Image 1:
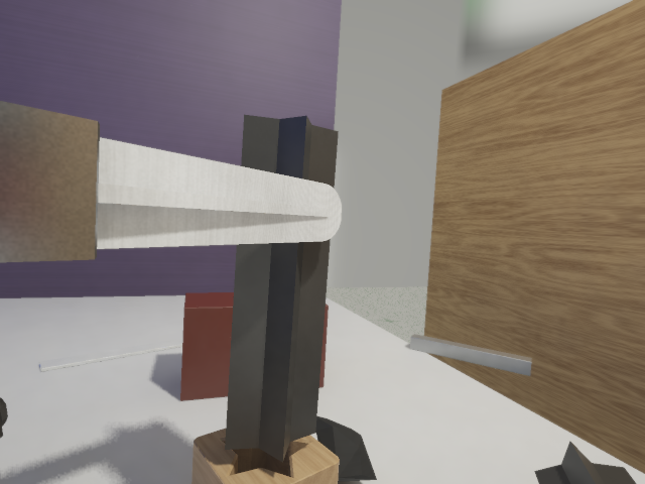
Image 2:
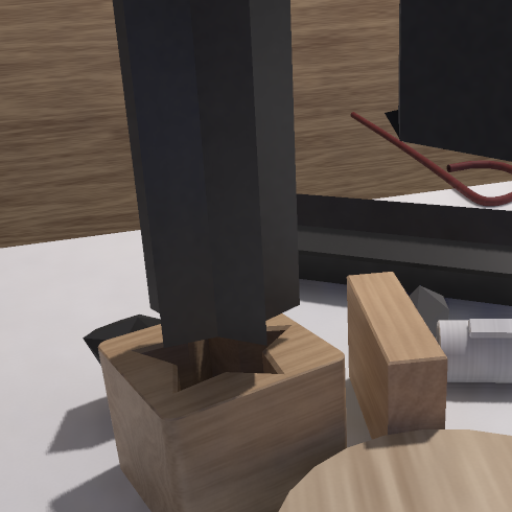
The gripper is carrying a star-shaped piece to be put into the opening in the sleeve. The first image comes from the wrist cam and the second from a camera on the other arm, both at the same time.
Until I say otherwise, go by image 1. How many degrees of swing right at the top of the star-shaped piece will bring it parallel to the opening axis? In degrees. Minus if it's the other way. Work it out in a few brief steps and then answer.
Lower end at [268, 432]
50 mm back along its center line: [275, 320]
If it were straight, that would be at [274, 319]
The difference has a component of 1.5 px right
At about 2.34 px/mm, that's 1.5 / 2.34 = 0.6 mm
Its top leans asin(0.6 / 50) = 1° that way, so its lower end points left
=> -1
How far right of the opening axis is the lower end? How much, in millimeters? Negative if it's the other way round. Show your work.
Lower end at [268, 432], opening at [264, 448]
Gap along the axis ≈ 8.6 mm
Pushed straight in, it lands at [267, 451]
Its miss has a component of 2.8 px right
Scale that way ≈ 2.29 px/mm
Offset = 2.8 / 2.29 = 1.2 mm
=> 1.2
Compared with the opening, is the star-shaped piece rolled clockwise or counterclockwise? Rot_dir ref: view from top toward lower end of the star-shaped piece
clockwise
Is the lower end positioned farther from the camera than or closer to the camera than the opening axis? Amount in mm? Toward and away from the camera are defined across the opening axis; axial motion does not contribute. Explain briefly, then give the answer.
Image 1: lower end at [268, 432], opening at [264, 448]
Image 2: lower end at [222, 316], opening at [217, 349]
Let g be the gap along the axis, d the offset away from image 1's camera, and s the offset to the right in image 1
s ≈ 1.2 mm
In image 1 it looks 6.2 mm out along the axis: 0.85 g + 0.53 d = 6.2
In image 2 it looks 2.1 mm across the axis (right is positive): -0.99 d + 0.13 s = 2.1
Solving: g = 8.5 mm, d = -2.0 mm
=> 2.0 mm closer
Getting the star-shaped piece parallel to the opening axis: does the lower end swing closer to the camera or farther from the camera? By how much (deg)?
1 degree closer
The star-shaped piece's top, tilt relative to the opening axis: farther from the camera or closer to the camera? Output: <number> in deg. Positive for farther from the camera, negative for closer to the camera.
-1
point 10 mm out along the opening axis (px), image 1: [266, 426]
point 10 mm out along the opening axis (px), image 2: [213, 314]
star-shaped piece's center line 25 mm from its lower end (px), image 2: [215, 223]
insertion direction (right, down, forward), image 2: [0.05, 0.90, 0.43]
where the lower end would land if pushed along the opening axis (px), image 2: [225, 346]
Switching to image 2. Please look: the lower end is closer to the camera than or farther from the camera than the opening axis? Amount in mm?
0.9 mm farther
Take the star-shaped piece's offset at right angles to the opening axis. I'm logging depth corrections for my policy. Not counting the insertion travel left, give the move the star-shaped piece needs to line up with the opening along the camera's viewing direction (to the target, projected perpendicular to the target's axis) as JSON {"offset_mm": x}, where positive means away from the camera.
{"offset_mm": -0.9}
